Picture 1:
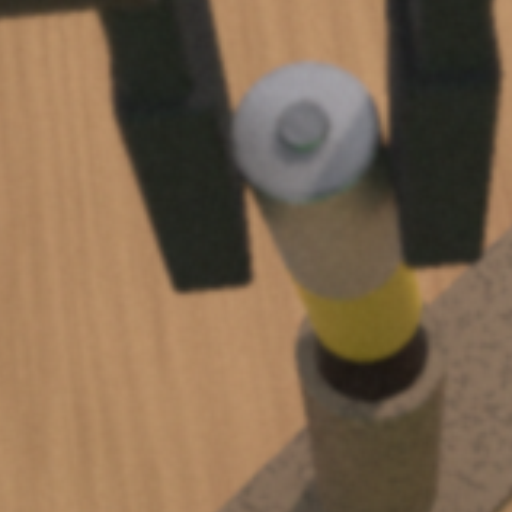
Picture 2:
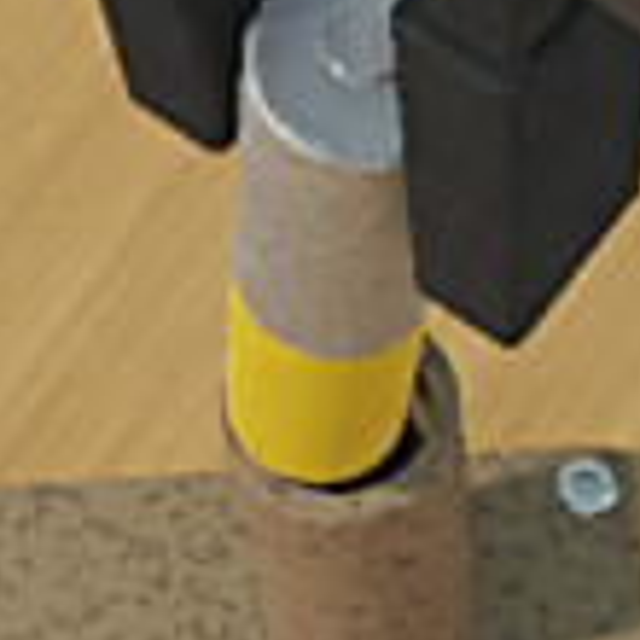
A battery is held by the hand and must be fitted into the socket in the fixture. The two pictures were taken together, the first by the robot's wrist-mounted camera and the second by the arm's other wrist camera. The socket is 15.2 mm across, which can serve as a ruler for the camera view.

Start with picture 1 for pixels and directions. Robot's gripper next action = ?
Swing the battery's top 5.4° right and 6.1° to the far side, pivoting on its bottom. Move the battery 2.7 mm to the near side. Then slide it straight in.
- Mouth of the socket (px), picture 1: [371, 349]
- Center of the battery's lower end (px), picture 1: [366, 306]
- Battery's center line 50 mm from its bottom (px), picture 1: [304, 129]
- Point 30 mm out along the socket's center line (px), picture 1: [364, 238]
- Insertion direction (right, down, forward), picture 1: [-0.01, 0.28, 0.96]
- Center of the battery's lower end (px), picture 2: [315, 400]
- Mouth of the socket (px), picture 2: [340, 408]
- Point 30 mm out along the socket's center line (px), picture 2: [309, 243]
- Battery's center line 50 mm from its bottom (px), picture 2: [365, 57]
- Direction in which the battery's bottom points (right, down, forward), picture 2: [-0.15, 0.30, 0.94]
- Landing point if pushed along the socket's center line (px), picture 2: [322, 434]
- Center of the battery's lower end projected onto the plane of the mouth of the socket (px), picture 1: [367, 330]

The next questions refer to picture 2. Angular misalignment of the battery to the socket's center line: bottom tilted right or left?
Left

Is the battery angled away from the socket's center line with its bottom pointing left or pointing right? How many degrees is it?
Left, 8.1°
